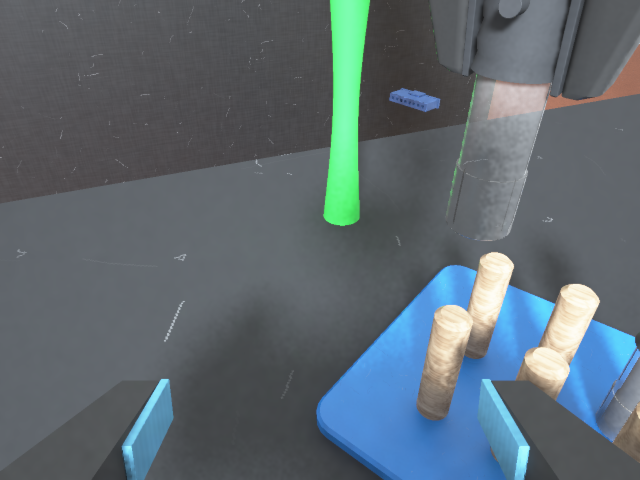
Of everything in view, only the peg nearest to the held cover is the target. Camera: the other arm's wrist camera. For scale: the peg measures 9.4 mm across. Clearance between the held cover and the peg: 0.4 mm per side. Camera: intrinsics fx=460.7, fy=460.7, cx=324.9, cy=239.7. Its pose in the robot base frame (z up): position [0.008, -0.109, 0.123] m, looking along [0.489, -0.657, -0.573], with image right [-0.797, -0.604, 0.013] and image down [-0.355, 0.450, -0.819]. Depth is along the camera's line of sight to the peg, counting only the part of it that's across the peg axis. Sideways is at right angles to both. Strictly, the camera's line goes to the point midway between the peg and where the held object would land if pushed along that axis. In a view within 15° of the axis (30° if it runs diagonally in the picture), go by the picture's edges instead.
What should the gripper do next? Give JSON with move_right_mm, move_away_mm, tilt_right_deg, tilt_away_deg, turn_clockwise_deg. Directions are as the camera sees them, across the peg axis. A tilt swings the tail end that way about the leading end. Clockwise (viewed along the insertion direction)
{"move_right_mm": -0.3, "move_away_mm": 0.1, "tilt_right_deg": 0, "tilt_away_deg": 0, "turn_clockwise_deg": 0}
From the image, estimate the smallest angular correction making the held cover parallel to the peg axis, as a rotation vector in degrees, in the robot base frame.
[0, 0, 0]
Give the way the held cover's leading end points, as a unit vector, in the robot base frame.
[0.01, 0.00, -1.00]
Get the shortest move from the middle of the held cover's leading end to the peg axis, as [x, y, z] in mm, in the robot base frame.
[0.3, 0.0, 0.0]
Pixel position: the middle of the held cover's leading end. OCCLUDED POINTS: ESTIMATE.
[477, 223]
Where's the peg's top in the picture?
[454, 313]
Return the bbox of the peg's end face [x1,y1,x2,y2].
[441, 304, 467, 323]
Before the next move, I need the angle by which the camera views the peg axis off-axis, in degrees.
48°
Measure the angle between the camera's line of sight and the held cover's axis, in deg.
59°
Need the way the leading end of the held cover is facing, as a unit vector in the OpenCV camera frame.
[-0.02, 0.82, 0.58]
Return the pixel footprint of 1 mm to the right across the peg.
4.3
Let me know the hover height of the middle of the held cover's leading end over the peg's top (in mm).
27 mm
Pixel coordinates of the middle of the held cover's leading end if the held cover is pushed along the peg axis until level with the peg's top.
[455, 314]
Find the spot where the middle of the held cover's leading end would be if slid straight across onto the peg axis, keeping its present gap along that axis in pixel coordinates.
[476, 223]
